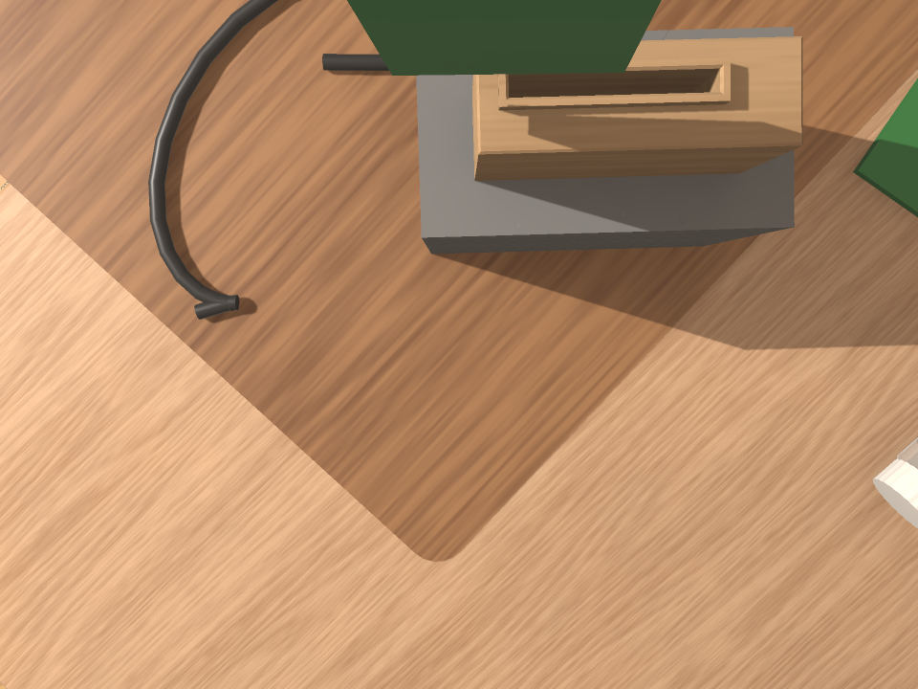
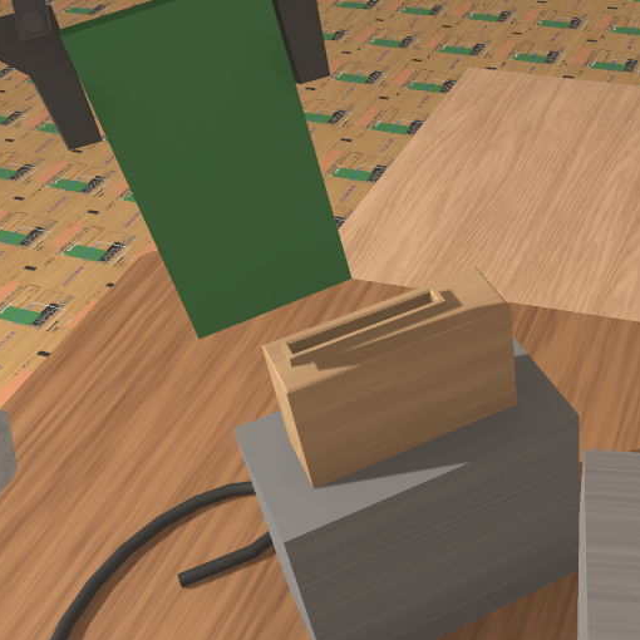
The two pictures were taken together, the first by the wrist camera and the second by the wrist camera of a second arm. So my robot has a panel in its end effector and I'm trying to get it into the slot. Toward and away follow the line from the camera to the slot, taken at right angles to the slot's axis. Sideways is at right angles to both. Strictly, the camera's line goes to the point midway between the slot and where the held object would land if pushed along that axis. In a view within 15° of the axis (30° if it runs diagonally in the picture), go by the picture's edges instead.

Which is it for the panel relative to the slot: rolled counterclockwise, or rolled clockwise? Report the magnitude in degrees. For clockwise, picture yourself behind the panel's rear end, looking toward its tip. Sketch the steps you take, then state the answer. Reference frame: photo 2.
Across its tip, its midline runs from (197, 335) to (349, 274)
Matched to the slot, that would run from (198, 336) to (348, 273)
So it's rolled about 2° clockwise
Final answer: 2° clockwise
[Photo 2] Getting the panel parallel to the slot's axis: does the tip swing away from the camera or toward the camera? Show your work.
If it were straight, the panel would be seen about 52° from end-on
It's seen about 51° from end-on
Its rear end leans 52 - 51 = 1° toward the camera, so its tip points away from the camera
Final answer: Toward
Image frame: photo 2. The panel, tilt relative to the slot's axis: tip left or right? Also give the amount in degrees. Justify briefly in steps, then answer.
Tip at (274, 304)
50 mm back along its center line: (225, 170)
If it were straight, that would be at (236, 164)
The difference has a component of 12.4 px left
At about 3.72 px/mm, that's 12.4 / 3.72 = 3.3 mm
Its rear end leans asin(3.3 / 50) = 4° that way, so its tip points right
Final answer: 4° right
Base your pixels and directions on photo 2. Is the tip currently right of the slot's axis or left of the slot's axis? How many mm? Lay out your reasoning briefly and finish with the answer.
Tip at (274, 304), slot at (363, 320)
Gap along the axis ≈ 18.7 mm
Pushed straight in, it lands at (287, 349)
Its miss has a component of 81.2 px left
Scale that way ≈ 3.11 px/mm
Offset = 81.2 / 3.11 = 26.1 mm
Final answer: 26.1 mm left
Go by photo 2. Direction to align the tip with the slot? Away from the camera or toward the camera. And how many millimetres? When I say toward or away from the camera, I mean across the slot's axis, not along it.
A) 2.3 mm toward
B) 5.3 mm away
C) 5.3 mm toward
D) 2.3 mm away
B
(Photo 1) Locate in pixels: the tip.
(507, 63)
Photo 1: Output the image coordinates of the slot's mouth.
(615, 82)
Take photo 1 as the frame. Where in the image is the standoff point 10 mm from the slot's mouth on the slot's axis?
(623, 70)
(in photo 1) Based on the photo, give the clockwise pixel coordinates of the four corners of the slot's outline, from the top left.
(508, 73), (720, 67), (721, 91), (509, 97)
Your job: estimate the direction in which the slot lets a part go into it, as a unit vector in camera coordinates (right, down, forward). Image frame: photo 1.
[-0.01, -0.06, 1.00]
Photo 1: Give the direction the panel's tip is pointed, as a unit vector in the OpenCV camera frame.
[0.06, -0.08, 1.00]
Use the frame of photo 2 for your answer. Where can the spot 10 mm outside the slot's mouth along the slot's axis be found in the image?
(359, 297)
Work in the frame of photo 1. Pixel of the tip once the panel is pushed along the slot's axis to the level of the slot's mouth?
(502, 85)
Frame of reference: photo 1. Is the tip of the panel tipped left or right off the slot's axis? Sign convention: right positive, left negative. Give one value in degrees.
3
